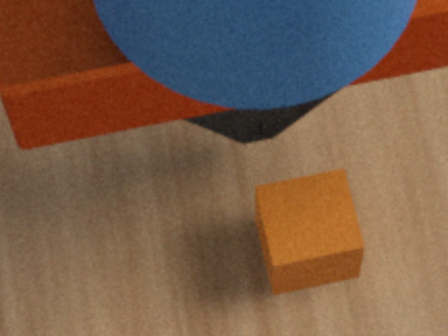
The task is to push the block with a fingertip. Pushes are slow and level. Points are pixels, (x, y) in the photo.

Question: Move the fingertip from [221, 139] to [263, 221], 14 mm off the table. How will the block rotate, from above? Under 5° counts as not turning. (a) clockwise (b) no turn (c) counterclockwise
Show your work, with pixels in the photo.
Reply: In the photo, it goes mostly down.
The center of mass is at [308, 232].
The push's line passes left of the center of mass.
Pushing down, left of the center of mass, turns it counterclockwise.
Answer: c
